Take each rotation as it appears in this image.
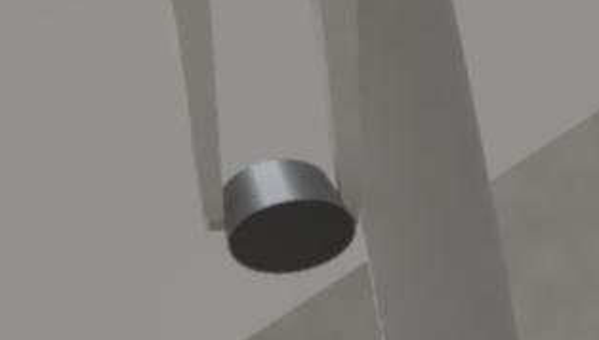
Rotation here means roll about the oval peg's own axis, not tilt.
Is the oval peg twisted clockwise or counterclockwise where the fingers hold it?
Counterclockwise
